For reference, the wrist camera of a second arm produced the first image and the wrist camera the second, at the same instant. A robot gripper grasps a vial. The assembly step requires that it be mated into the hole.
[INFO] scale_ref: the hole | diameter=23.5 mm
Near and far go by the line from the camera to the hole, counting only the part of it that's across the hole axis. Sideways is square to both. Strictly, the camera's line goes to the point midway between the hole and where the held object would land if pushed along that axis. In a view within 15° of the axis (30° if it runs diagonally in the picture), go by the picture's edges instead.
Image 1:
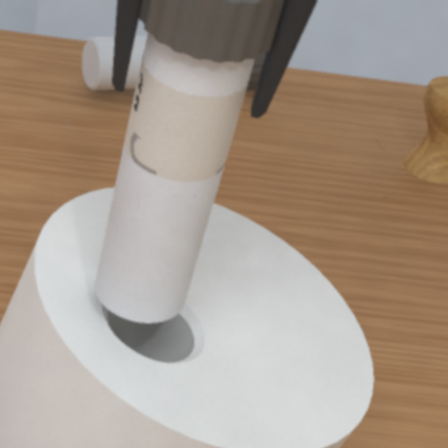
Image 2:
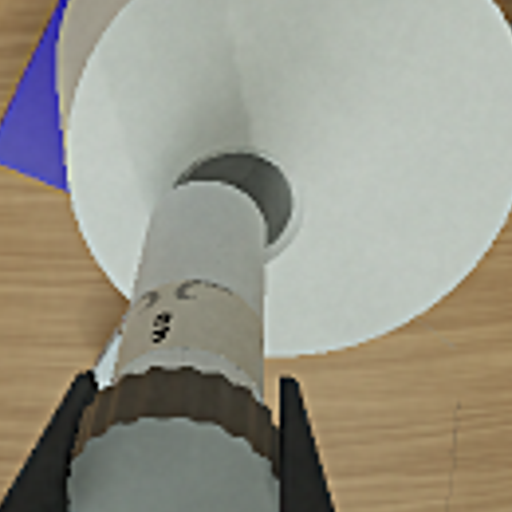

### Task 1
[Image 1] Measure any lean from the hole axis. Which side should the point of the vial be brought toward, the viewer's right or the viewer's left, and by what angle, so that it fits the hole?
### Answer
The viewer's left, 11°
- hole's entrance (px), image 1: (154, 322)
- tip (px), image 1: (139, 294)
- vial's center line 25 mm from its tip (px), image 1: (160, 210)
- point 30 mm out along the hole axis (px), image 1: (205, 230)
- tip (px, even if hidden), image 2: (207, 230)
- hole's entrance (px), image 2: (236, 210)
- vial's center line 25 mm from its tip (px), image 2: (199, 292)
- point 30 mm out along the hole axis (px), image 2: (266, 276)
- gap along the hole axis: 6.9 mm
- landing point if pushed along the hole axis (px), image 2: (201, 216)
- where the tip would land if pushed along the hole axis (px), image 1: (128, 314)

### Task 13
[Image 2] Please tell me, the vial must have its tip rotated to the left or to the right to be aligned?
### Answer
To the left.
